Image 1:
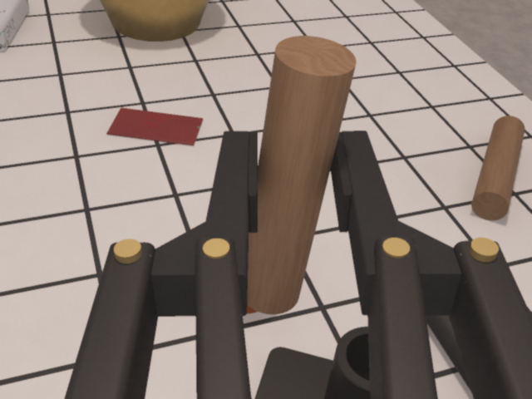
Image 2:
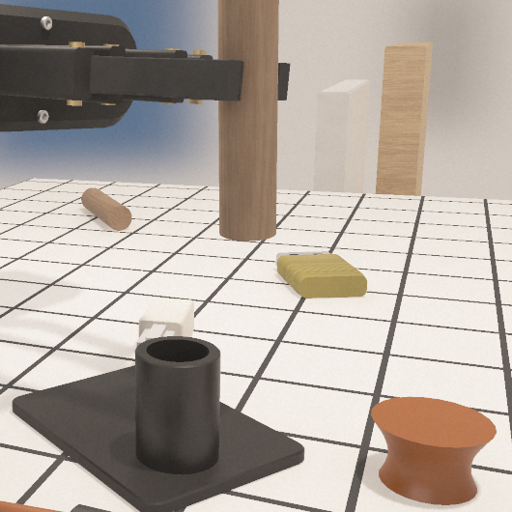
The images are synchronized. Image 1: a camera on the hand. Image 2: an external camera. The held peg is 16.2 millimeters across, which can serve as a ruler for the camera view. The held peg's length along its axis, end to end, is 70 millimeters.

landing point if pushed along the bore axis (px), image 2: (245, 320)
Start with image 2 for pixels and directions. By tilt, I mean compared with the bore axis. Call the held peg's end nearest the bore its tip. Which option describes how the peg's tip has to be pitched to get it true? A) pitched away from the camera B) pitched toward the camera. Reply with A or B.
B
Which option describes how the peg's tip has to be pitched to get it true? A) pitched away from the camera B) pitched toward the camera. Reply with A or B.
B
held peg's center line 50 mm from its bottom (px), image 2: (247, 60)
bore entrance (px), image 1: (374, 357)
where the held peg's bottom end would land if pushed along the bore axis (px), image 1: (262, 350)
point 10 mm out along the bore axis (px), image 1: (380, 336)
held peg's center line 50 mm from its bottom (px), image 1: (299, 139)
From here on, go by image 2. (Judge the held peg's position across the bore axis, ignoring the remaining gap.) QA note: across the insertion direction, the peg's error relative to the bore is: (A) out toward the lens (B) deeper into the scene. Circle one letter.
B
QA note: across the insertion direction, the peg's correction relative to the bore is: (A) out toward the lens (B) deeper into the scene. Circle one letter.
A
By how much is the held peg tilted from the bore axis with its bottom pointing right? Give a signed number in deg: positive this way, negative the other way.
1.4
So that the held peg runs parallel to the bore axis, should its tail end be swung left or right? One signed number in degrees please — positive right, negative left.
1.4
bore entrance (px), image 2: (177, 350)
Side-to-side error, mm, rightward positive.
19.0 mm
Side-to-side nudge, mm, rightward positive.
-19.0 mm
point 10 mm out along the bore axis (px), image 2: (177, 315)
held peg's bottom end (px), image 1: (269, 290)
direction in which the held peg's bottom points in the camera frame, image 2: [0.07, 0.96, 0.28]
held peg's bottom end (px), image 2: (247, 233)
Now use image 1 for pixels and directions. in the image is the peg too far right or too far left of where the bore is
too far left
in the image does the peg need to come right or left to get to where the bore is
right
